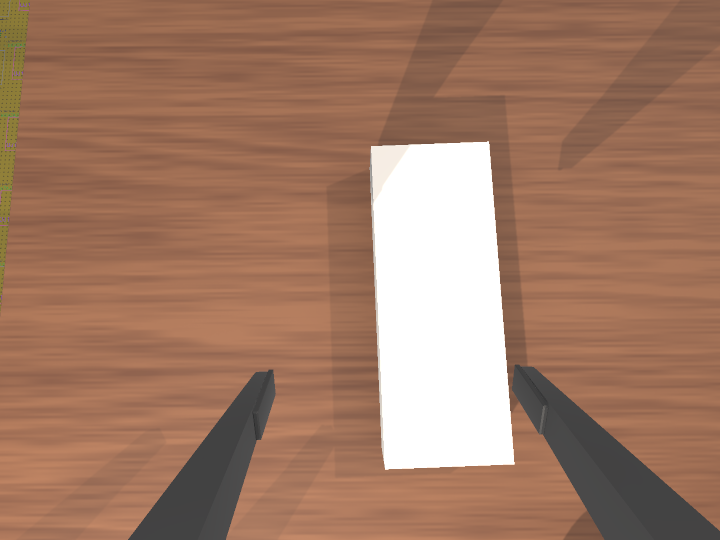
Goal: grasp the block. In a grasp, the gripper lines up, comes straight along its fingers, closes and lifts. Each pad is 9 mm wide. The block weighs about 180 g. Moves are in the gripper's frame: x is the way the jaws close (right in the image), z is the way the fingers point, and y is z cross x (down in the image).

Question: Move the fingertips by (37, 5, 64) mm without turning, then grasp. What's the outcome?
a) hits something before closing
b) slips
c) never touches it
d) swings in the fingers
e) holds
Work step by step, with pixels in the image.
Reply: Open fingertips: (384, 308) and (541, 305)
Their height above the table: 17 mm
Way in: a finger hits the block at (383, 328).
Answer: a

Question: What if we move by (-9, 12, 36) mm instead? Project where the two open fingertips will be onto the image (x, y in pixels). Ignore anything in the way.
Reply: (272, 354) and (452, 351)

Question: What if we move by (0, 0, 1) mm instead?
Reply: (275, 379) and (511, 374)

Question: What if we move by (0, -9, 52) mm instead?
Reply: (297, 290) and (469, 286)
